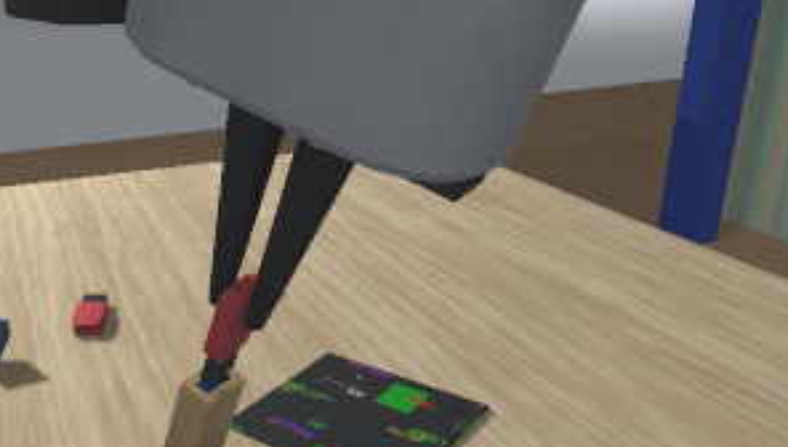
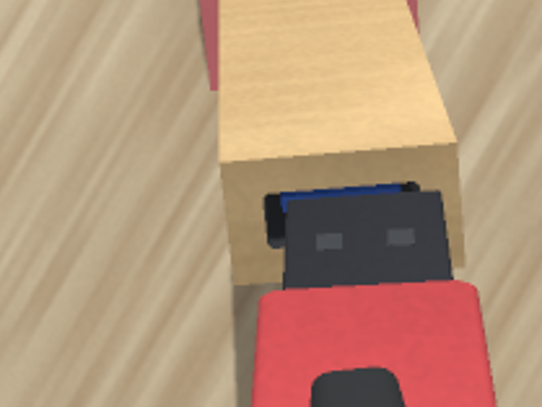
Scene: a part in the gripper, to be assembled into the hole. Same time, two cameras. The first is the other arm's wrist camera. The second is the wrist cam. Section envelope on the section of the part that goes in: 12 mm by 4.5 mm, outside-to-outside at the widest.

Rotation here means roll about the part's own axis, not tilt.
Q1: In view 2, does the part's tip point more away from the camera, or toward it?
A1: away
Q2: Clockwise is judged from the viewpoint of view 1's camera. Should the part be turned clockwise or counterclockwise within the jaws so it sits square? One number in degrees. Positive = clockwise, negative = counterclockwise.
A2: 0
